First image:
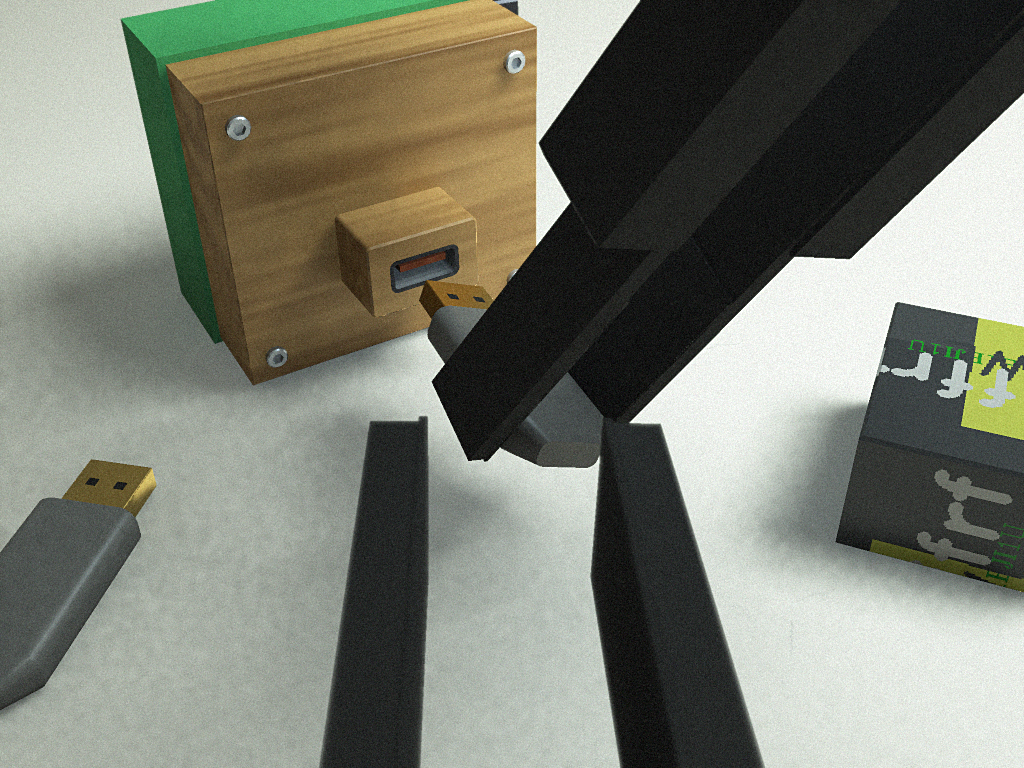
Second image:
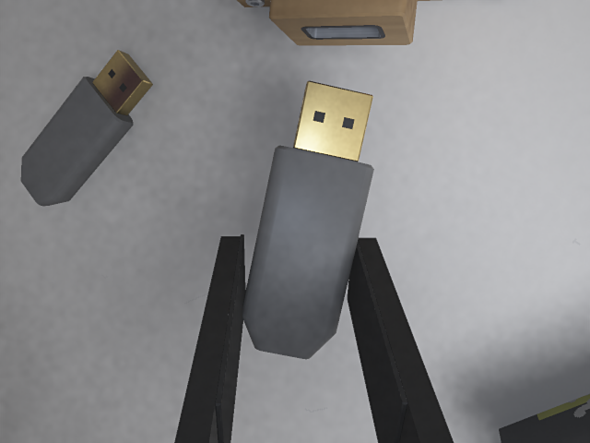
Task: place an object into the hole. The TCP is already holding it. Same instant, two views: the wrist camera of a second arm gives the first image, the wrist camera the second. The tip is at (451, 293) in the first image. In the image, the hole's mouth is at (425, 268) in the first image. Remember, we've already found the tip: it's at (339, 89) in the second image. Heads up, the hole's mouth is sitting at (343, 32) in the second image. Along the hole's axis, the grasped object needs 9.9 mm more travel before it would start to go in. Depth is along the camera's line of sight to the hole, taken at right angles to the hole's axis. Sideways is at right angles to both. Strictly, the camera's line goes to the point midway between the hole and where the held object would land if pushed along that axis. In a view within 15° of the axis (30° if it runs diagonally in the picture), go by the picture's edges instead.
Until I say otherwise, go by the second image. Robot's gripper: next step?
Tilt the object's rear end 7° right, pivoting on its tip. Turn it 22° counterclockwise, as seen from its rear end. Then guide it straight in.
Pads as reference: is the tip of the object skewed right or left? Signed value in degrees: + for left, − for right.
-11
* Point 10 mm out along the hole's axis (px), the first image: (449, 293)
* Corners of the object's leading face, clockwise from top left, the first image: (425, 279), (483, 286), (475, 307), (418, 300)
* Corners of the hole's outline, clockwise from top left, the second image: (304, 28), (376, 26), (381, 36), (313, 37)
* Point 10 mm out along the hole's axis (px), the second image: (337, 89)
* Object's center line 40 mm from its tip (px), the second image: (293, 301)
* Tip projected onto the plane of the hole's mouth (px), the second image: (344, 32)
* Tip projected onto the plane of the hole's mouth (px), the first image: (426, 268)
